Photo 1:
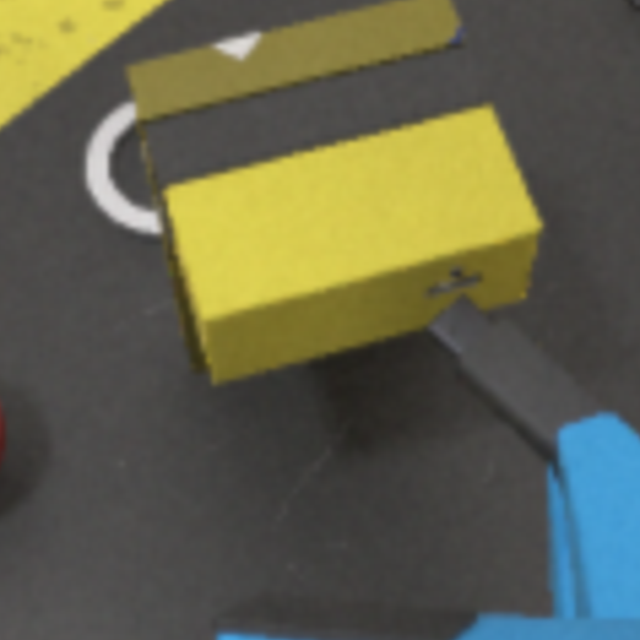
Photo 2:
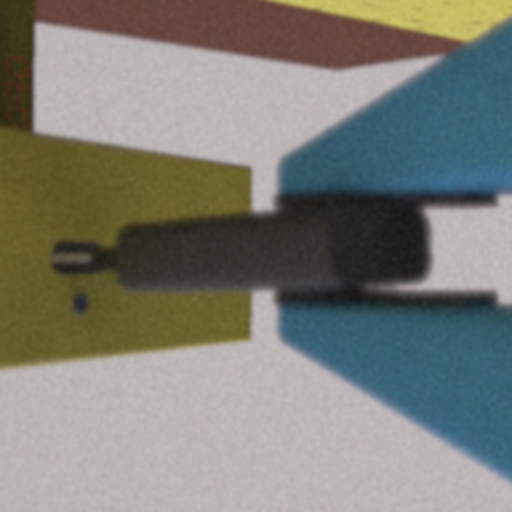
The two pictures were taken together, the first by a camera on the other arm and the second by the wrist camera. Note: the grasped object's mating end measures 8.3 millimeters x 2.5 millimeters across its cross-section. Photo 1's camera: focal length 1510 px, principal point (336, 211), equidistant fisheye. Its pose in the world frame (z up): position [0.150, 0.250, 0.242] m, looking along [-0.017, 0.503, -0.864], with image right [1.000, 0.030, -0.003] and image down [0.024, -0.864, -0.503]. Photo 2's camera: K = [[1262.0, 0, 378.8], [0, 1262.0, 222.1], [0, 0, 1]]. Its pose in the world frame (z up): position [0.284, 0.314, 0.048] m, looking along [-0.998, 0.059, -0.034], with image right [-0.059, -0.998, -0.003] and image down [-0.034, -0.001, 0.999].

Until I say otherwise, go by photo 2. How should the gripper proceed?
Swing the grasped object's rear end 27° to the far side, pivoting on its tip. Shift the grasped object 0.26 cm to the near side. Then slide it straight in.
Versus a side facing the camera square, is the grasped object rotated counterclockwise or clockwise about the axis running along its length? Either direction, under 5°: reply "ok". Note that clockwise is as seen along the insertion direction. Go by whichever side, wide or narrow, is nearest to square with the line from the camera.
ok
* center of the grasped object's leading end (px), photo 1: (444, 311)
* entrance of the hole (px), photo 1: (453, 285)
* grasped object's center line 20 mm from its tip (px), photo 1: (545, 405)
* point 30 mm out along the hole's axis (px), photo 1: (523, 470)
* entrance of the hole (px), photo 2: (79, 258)
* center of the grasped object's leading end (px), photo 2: (126, 259)
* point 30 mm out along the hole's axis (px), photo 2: (363, 258)
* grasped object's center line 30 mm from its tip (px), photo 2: (316, 249)
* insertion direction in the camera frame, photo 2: [-0.93, 0.01, 0.37]
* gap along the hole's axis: 0.37 cm
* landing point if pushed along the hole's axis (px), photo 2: (94, 259)
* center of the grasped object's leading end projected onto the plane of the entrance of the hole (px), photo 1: (436, 289)
